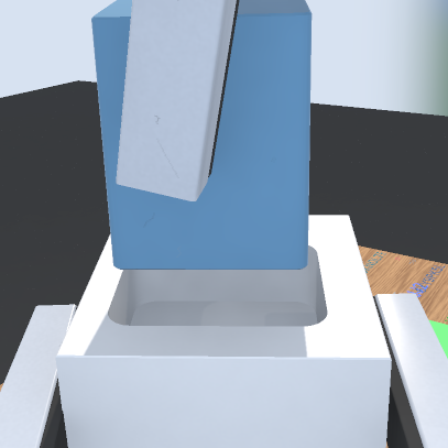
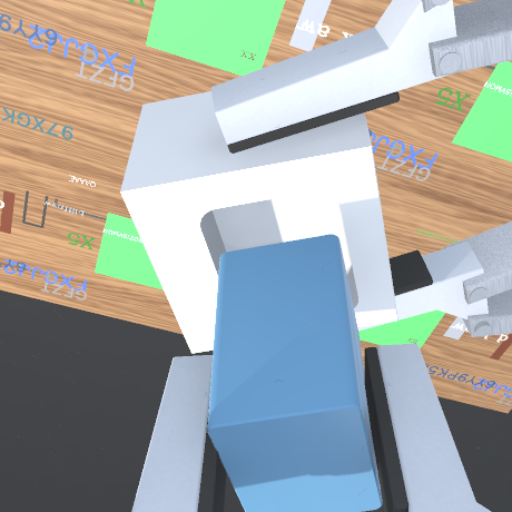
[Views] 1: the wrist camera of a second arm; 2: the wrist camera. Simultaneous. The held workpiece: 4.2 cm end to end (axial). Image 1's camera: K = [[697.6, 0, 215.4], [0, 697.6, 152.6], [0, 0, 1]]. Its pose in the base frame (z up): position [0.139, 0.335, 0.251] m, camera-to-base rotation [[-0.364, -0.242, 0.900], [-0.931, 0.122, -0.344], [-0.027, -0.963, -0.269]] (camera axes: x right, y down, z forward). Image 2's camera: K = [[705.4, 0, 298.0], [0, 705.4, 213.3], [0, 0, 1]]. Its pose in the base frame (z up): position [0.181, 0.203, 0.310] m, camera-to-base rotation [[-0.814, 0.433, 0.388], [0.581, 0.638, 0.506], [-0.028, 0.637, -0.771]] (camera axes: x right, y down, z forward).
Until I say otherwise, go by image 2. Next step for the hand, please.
It's lined up and straight, so guide it straight in.

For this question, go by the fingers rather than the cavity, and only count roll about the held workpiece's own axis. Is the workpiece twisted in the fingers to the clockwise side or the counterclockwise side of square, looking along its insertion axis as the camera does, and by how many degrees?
the counterclockwise side, 9 degrees

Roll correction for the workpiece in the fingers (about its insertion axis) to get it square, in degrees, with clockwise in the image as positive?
9°

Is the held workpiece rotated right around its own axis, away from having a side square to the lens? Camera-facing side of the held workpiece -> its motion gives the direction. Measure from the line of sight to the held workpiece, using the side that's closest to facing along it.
No
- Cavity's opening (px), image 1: (219, 279)
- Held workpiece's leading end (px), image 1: (213, 236)
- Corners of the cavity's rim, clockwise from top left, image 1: (133, 242), (315, 242), (330, 326), (102, 325)
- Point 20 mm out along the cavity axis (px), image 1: (216, 182)
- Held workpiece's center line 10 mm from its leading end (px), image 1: (211, 186)
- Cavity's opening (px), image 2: (283, 265)
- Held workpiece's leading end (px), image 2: (292, 297)
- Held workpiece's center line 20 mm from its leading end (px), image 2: (296, 369)
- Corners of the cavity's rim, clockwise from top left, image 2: (194, 212), (336, 187), (361, 310), (238, 330)
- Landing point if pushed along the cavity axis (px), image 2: (291, 266)
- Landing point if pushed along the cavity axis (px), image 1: (215, 284)

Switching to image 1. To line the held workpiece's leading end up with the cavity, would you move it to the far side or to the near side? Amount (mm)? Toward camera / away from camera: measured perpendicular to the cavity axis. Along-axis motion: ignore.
1.7 mm to the far side

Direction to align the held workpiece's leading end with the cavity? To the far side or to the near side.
Far side
